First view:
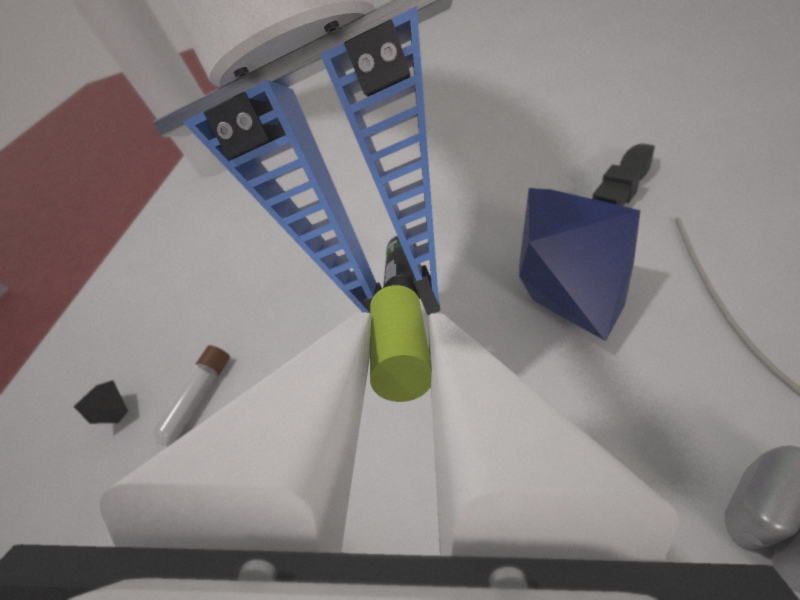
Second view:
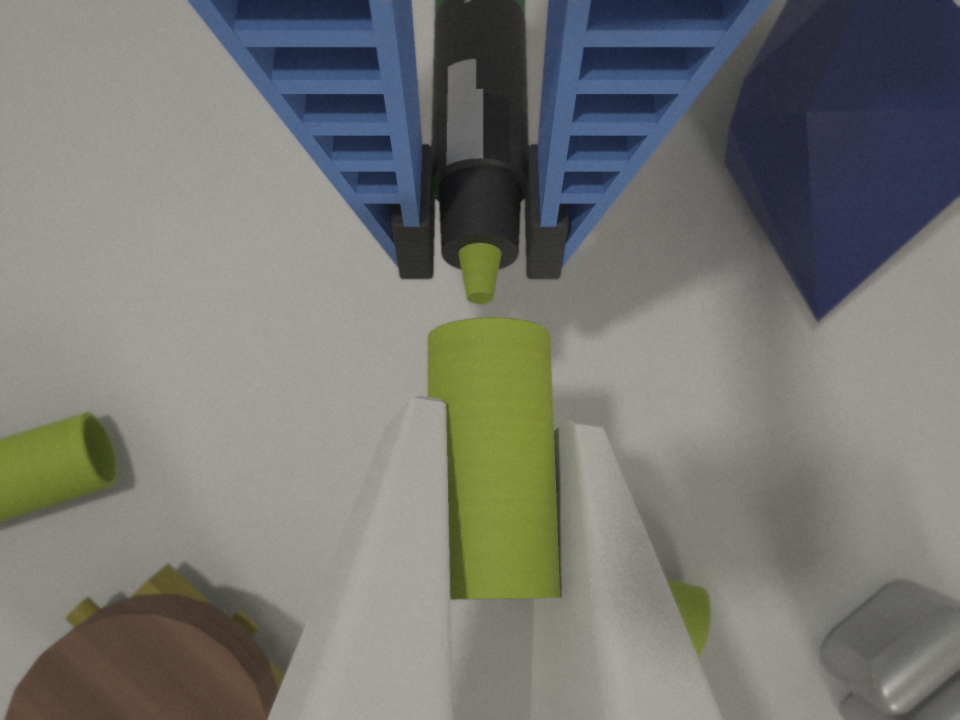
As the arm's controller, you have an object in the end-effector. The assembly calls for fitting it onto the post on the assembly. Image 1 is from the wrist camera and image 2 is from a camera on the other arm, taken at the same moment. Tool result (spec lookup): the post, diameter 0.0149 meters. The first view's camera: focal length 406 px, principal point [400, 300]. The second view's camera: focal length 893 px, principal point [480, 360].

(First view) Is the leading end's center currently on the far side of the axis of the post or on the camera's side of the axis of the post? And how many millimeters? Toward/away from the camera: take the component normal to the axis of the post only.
9.9 mm to the camera's side
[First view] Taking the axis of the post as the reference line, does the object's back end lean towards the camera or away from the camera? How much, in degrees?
6.4° away
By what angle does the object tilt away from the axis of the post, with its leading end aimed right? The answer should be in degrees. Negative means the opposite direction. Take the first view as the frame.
-3.6
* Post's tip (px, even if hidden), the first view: [402, 315]
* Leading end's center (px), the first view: [395, 306]
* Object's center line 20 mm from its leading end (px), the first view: [398, 339]
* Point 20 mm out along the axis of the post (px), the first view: [402, 340]
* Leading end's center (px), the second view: [488, 335]
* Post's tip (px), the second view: [480, 298]
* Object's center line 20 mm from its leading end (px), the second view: [491, 464]
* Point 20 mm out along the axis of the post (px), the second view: [480, 409]
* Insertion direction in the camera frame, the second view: [0.00, -0.92, 0.38]
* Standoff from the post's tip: 11.5 mm
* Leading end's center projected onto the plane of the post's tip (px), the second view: [488, 269]
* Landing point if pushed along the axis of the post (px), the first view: [395, 293]
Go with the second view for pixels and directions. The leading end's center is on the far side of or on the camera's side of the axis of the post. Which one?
Camera's side
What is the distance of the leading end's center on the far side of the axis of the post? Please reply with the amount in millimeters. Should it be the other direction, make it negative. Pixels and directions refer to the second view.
-10.2
